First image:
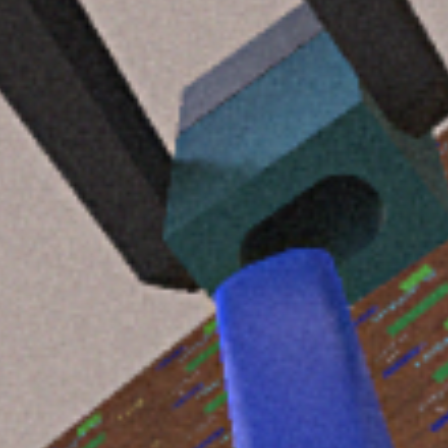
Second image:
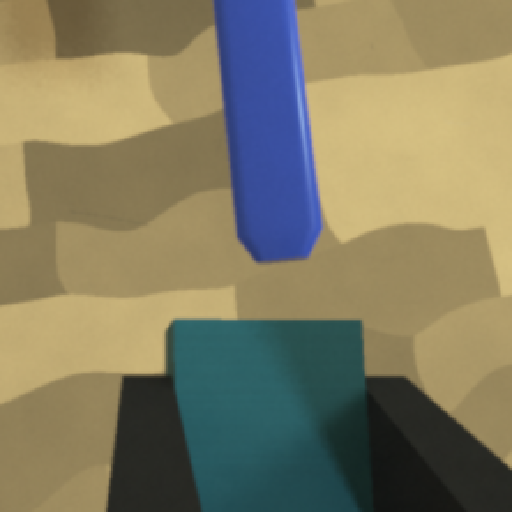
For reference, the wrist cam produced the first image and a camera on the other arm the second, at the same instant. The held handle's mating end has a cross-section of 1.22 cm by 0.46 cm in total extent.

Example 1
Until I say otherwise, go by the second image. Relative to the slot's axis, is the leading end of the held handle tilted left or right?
Right
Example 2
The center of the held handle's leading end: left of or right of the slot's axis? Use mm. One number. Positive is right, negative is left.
+3.9
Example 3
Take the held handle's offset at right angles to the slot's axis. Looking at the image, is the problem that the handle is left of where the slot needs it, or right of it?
It's right of it.
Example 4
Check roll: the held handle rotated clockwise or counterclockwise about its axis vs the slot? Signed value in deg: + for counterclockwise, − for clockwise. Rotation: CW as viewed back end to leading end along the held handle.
-15
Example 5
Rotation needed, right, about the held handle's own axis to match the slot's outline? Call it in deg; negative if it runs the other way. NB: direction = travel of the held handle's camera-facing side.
+15
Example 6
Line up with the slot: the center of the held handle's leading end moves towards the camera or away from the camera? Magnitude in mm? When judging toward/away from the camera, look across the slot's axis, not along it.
Away, 1.4 mm
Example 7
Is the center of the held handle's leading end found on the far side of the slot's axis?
No
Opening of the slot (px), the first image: (311, 235)
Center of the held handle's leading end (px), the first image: (271, 271)
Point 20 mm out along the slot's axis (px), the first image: (316, 308)
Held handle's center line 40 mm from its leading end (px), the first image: (310, 440)
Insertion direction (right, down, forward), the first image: [0.08, -0.32, 0.94]
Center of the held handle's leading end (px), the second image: (282, 260)
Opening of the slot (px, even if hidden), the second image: (256, 326)
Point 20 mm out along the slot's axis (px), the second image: (252, 188)
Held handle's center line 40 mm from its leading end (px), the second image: (253, 2)
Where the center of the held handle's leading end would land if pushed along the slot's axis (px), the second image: (284, 324)
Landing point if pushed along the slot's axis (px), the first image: (271, 239)
